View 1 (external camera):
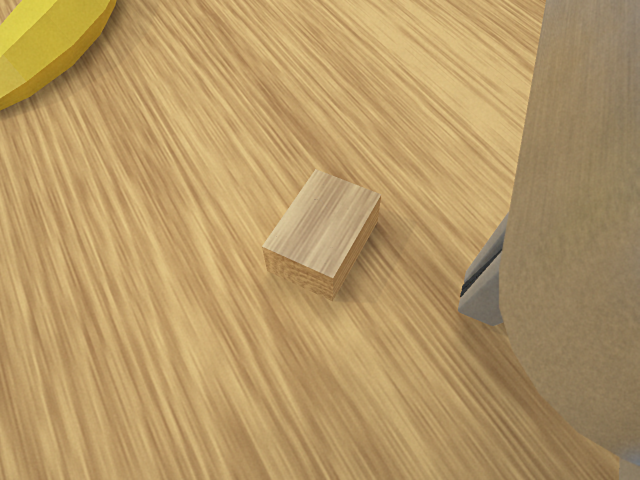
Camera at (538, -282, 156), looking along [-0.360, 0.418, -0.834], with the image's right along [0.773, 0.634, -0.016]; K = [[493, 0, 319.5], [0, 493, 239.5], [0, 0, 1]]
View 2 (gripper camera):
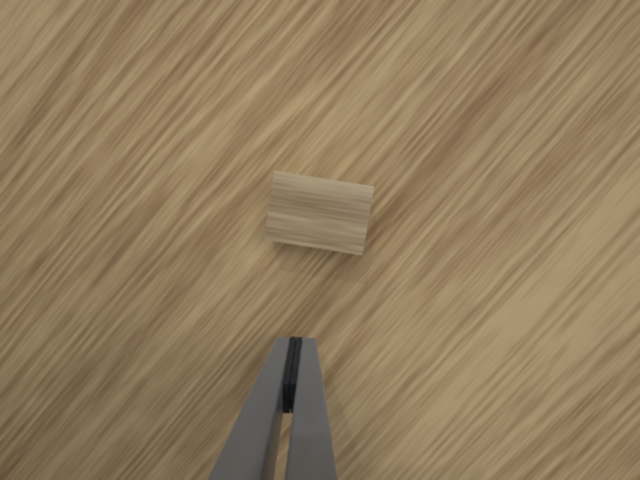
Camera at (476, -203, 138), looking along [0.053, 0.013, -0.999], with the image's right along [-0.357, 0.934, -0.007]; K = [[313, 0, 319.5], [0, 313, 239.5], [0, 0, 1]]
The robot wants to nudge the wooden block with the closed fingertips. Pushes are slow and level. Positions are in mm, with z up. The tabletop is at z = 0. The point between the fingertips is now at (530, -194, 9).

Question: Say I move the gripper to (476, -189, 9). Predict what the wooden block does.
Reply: It slides, and turns counterclockwise by about 30° (seen from above).

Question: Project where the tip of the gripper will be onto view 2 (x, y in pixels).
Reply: (352, 235)

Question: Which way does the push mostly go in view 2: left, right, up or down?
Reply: up

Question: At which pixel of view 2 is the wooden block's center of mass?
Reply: (318, 213)
